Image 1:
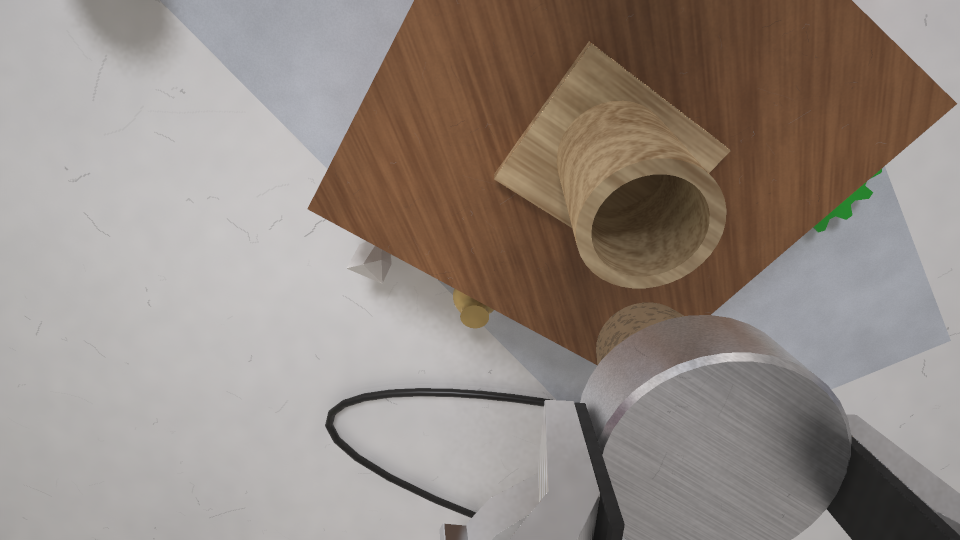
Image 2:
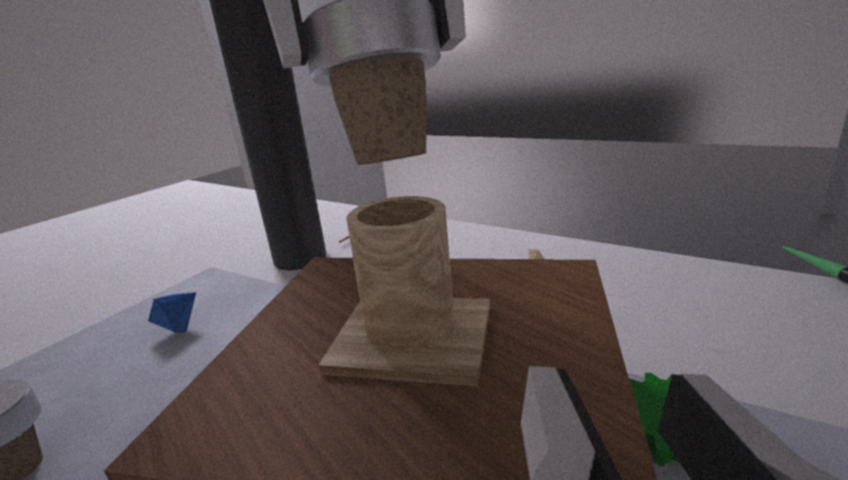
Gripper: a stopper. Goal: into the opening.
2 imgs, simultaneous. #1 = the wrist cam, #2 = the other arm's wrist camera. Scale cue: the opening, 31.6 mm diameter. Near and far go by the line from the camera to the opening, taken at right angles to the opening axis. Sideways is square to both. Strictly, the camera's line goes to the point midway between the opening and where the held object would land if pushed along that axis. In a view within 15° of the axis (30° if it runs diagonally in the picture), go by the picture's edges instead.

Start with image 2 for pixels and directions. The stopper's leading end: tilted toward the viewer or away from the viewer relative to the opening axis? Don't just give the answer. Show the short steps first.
If it were straight, the stopper would be seen about 78° from end-on
It's seen about 92° from end-on
Its rear end leans 92 - 78 = 14° away from the viewer, so its leading end points toward the viewer
So: toward
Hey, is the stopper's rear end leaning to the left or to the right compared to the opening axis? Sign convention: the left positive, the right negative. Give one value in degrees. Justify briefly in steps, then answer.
Leading end at (392, 159)
30 mm back along its center line: (376, 67)
If it were straight, that would be at (380, 64)
The difference has a component of 4.9 px to the left
At about 3.12 px/mm, that's 4.9 / 3.12 = 1.6 mm
Its rear end leans asin(1.6 / 30) = 3° that way, so its leading end points to the right
So: 3
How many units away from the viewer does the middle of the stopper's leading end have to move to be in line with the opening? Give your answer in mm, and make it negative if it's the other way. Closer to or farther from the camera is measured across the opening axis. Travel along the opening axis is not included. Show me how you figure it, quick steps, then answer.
Image 2: leading end at (392, 159), opening at (395, 211)
Image 1: leading end at (643, 346), opening at (649, 228)
Let g be the gap along the axis, d the offset away from image 2's camera, and s the offset to the right in image 2
s ≈ 1.0 mm
In image 2 it looks 17.8 mm out along the axis: 0.95 g + 0.32 d = 17.8
In image 1 it looks -14.4 mm across the axis (right is positive): 0.75 d + 0.67 s = -14.4
Solving: g = 25.5 mm, d = -20.1 mm
So: 20.1
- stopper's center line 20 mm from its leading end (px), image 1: (670, 388)
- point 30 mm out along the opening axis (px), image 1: (683, 292)
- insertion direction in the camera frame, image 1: [0.03, -0.55, 0.84]
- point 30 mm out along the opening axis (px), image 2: (386, 136)
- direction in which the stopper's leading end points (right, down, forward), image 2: [0.17, 0.97, 0.16]
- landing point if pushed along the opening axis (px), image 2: (400, 229)
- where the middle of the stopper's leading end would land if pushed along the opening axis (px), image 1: (622, 287)
